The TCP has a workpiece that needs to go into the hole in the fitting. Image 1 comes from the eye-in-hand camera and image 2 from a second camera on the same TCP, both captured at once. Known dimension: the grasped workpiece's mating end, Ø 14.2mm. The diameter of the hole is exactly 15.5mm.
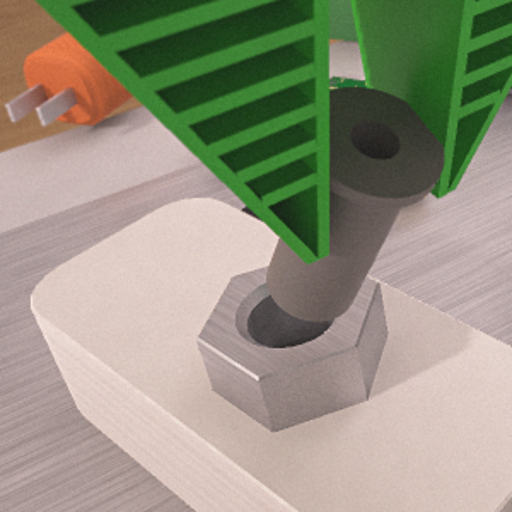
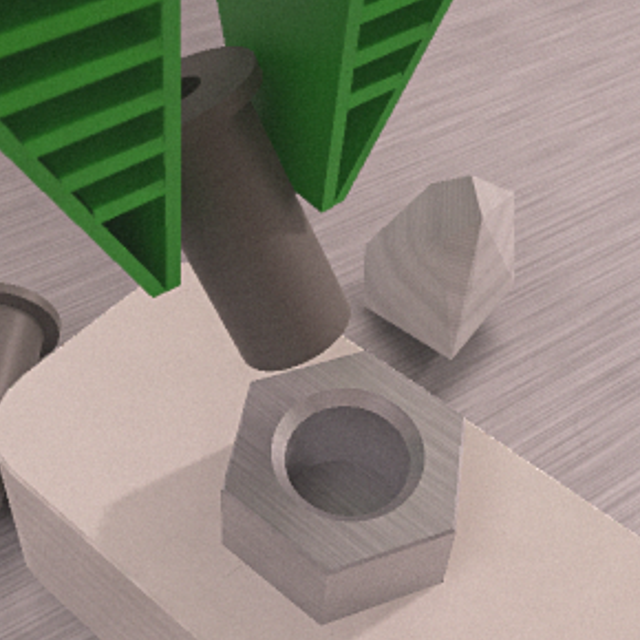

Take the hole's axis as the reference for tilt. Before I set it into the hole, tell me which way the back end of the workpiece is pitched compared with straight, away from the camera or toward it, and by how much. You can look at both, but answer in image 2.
Away from the camera by 13°
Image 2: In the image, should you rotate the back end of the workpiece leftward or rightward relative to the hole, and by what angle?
Rightward, 26°
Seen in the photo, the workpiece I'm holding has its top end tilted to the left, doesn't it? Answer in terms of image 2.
Yes
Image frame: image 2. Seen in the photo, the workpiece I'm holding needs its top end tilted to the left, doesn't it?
No
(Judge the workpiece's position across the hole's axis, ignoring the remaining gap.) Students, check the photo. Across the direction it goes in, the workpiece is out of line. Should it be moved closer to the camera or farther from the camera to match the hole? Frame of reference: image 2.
Closer
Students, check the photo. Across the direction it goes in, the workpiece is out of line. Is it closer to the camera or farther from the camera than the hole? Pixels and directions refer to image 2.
Farther
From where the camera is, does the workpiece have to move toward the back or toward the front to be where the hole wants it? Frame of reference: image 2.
front
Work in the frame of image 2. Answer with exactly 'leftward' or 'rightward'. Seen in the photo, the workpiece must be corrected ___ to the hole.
rightward
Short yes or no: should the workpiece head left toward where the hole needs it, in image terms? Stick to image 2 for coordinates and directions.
No
